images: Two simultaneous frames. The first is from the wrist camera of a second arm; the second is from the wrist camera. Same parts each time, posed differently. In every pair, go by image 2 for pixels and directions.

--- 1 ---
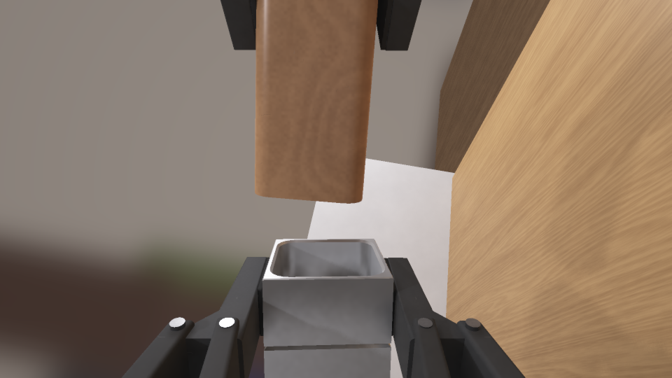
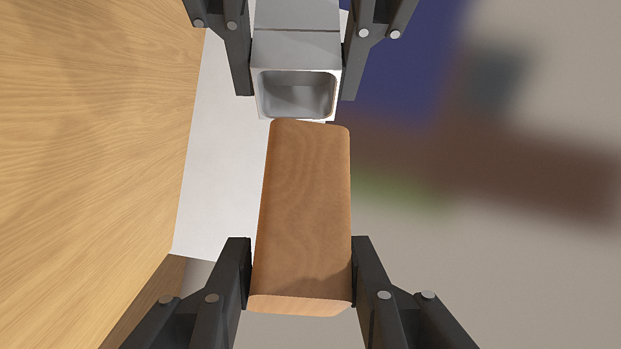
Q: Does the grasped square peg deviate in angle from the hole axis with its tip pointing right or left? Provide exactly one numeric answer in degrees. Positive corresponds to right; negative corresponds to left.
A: 3
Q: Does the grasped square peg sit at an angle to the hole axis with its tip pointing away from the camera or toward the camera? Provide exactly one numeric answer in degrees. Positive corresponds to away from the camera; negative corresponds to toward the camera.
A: 5
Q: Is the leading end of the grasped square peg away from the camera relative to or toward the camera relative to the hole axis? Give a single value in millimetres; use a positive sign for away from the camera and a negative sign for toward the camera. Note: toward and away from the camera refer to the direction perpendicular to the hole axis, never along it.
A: 4.0
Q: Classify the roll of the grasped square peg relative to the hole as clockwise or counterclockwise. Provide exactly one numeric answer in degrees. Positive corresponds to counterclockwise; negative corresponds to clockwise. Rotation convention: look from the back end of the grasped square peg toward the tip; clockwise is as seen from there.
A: -8
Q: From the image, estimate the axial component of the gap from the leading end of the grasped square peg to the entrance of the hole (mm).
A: 28.4

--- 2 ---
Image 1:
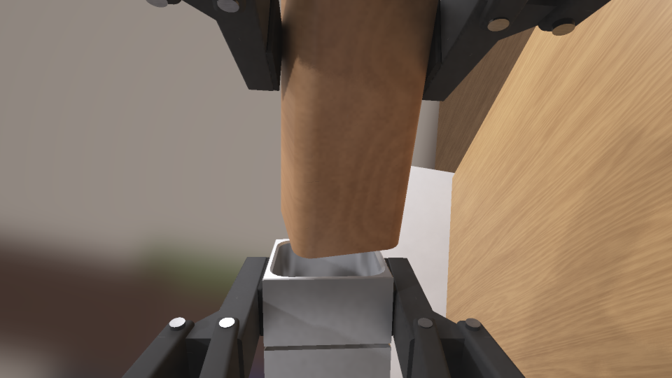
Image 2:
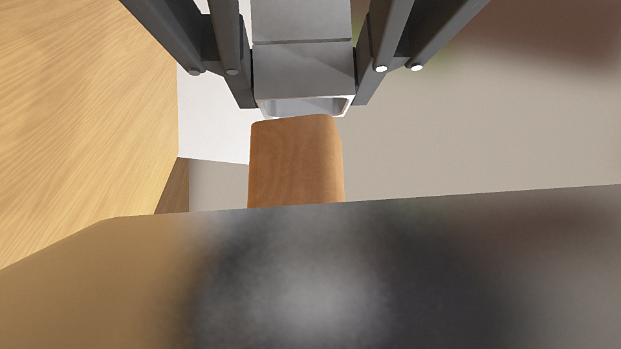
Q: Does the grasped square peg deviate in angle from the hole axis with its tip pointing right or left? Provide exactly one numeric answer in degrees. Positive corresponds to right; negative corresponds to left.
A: 2
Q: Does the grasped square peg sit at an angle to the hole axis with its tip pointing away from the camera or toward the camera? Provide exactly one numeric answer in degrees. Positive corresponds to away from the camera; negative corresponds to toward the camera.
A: 17
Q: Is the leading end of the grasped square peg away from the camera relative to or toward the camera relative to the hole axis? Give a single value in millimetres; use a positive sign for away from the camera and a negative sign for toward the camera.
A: -3.5
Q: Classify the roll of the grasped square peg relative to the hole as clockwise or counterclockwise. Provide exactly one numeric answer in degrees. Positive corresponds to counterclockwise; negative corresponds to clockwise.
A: 13
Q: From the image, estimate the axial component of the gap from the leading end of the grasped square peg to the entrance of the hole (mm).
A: 14.7

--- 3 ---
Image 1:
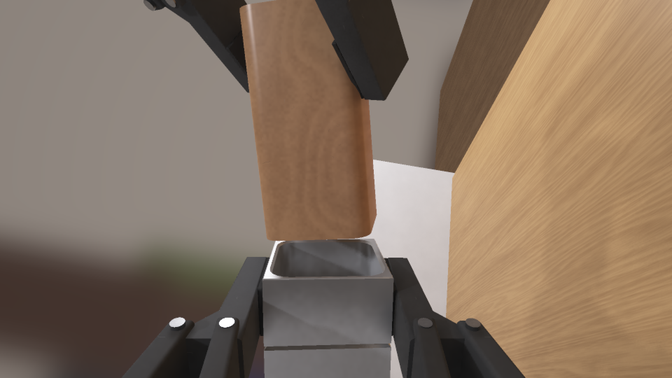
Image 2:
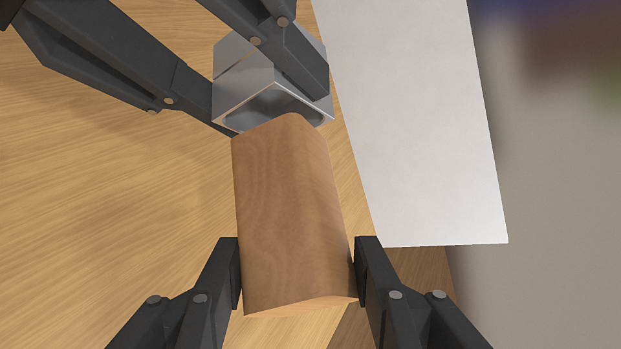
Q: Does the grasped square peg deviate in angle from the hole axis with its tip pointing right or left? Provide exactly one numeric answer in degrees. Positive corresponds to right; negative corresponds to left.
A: -4
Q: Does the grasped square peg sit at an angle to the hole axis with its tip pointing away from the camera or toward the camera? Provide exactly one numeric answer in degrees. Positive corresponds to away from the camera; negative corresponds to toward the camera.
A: 3
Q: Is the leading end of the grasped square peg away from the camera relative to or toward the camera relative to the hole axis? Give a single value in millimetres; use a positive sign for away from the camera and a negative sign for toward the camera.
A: 1.9
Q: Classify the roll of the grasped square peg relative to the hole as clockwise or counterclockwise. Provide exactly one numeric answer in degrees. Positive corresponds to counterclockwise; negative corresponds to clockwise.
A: -13
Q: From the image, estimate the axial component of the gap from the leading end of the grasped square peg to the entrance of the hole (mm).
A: 12.4

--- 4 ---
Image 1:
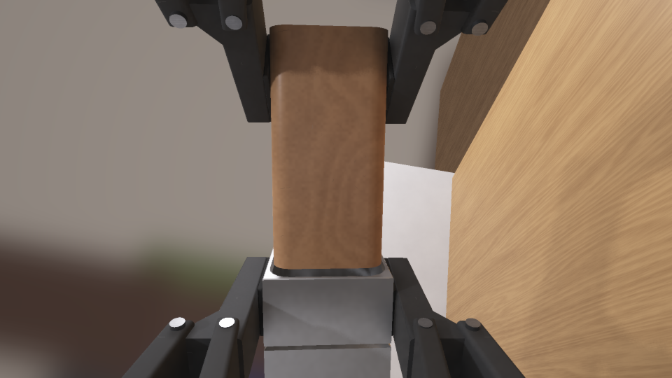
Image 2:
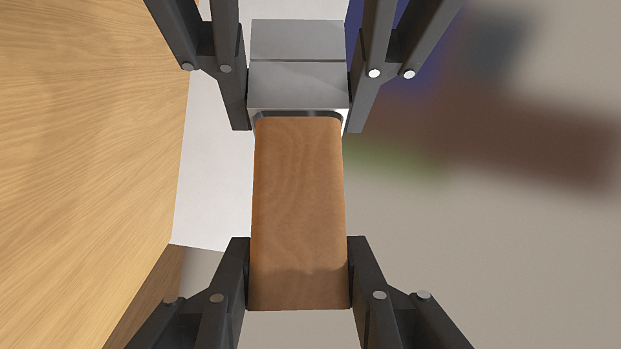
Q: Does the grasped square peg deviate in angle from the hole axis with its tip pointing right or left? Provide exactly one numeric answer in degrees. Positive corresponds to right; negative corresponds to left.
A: 0
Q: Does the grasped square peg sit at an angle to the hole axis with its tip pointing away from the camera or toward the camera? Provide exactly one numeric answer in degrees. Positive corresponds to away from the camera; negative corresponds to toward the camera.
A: 0
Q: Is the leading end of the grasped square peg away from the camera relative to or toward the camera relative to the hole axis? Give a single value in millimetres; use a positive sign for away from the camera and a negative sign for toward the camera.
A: 0.0
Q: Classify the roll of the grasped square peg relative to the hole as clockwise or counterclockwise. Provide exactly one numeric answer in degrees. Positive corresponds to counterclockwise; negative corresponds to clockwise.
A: 0
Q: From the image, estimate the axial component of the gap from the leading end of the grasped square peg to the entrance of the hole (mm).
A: 2.4

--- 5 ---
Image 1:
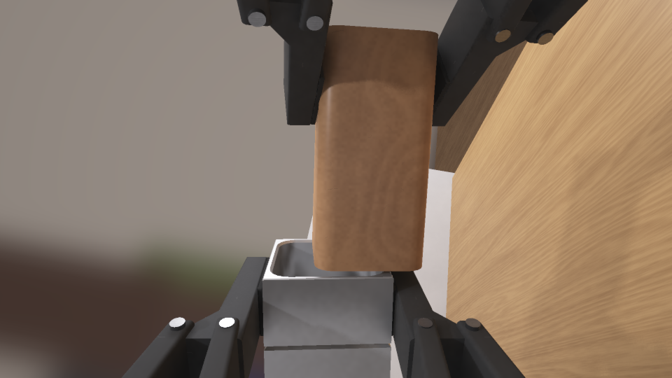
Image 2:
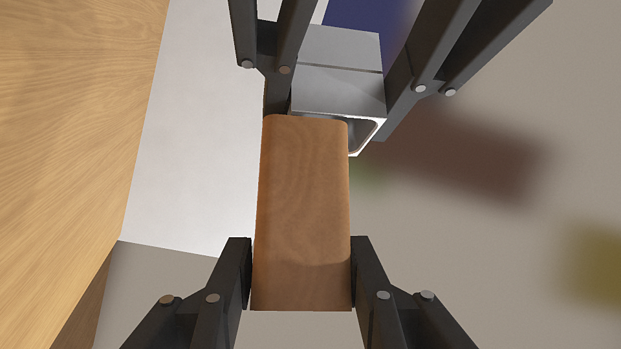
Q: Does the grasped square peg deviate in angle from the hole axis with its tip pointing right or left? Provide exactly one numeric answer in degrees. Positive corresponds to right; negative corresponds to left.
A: 2
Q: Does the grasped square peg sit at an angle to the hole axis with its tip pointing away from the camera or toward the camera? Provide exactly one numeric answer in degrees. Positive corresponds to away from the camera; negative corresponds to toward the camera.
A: -1
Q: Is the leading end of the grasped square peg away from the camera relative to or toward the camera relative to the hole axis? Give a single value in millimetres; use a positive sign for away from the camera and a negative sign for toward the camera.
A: -5.2
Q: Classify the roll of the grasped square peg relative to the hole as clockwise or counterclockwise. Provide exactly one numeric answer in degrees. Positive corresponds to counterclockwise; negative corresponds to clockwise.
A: 2
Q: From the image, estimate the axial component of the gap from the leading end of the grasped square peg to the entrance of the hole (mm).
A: 1.7

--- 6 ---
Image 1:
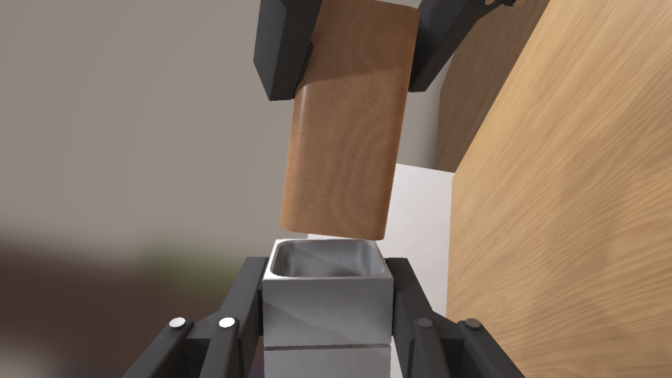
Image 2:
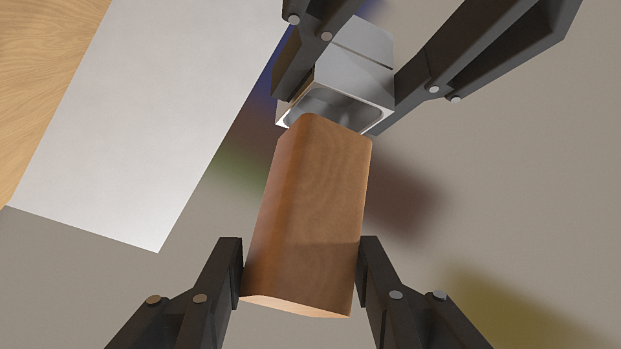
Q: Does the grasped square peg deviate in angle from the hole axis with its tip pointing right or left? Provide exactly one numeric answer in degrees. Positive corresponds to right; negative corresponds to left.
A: 6
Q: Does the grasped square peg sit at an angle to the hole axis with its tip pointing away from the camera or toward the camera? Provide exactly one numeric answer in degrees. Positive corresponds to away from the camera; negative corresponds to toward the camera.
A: 3
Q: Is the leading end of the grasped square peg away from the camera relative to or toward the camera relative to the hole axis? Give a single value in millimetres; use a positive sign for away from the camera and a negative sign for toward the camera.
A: 3.4
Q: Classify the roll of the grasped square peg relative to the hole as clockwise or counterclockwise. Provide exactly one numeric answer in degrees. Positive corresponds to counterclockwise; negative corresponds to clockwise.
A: 1
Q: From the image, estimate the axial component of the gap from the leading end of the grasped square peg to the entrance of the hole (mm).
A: 13.1
